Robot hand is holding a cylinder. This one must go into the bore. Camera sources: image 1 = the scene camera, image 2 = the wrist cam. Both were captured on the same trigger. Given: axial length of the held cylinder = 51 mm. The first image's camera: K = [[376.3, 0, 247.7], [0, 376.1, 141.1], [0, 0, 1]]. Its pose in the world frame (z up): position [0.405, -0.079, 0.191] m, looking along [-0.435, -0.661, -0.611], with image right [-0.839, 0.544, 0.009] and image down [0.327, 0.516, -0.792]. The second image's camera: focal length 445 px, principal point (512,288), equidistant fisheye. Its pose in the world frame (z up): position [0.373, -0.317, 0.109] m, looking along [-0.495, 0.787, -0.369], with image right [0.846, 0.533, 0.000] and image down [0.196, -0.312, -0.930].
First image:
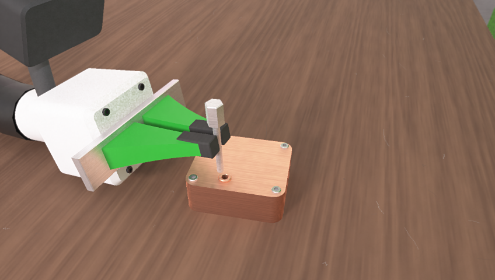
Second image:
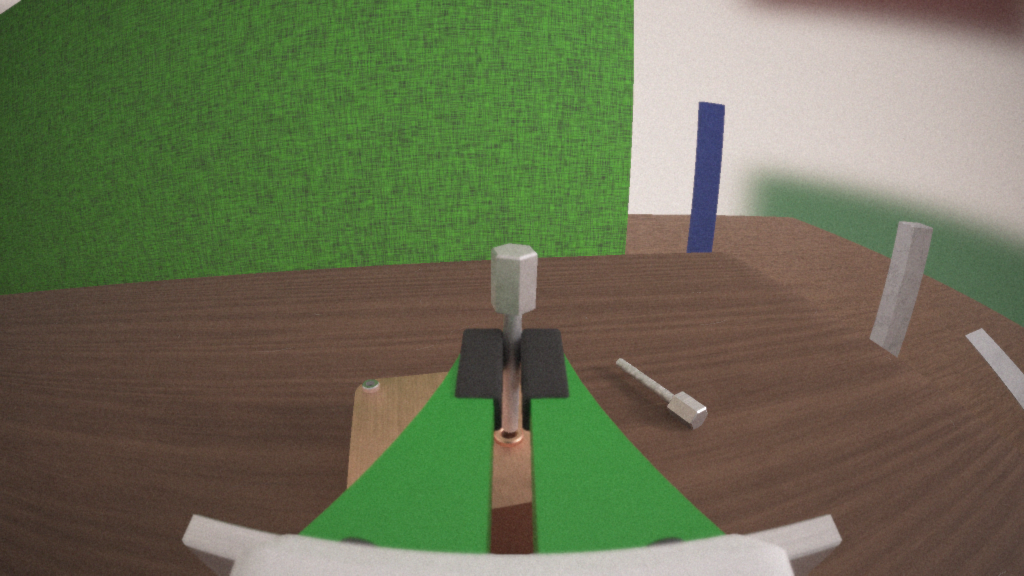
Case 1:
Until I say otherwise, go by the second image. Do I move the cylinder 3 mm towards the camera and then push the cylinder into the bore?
No. That move goes the wrong way. Shift the cylinder 3 mm away from the camera. Then guide it straight in.
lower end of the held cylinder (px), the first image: (220,170)
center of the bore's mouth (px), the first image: (224,176)
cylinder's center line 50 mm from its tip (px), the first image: (213,103)
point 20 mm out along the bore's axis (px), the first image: (223,152)
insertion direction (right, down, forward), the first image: [-0.01, 0.79, 0.61]
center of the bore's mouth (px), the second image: (508,432)
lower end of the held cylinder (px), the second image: (510,427)
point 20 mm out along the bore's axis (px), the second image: (508,374)
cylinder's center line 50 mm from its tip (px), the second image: (514,252)
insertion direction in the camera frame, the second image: [0.00, 0.93, 0.37]
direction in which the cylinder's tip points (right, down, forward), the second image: [-0.02, 0.92, 0.40]
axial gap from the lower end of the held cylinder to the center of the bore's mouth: 4 mm
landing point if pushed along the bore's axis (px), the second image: (510,439)
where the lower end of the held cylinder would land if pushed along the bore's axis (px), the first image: (220,175)
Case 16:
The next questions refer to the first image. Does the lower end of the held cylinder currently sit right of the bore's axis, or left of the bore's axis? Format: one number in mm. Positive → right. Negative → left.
-3
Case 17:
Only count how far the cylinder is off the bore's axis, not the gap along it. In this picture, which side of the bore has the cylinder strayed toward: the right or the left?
It has strayed toward the left.
